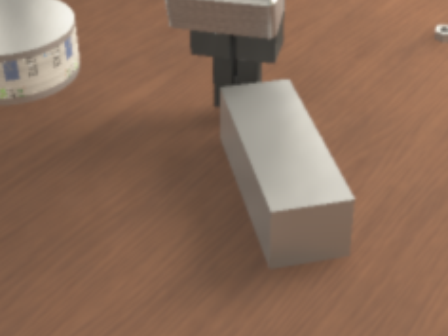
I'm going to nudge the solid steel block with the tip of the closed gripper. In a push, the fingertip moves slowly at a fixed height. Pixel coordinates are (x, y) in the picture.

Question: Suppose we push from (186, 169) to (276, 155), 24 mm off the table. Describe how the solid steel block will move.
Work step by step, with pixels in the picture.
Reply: In the picture, it goes mostly right.
The center of mass is at (280, 165). Projected to the push's height, it's at (280, 154).
The push's line passes through the center of mass.
Pushing right, through the center of mass, slides it with almost no turn.
Answer: It slides along with almost no turn.
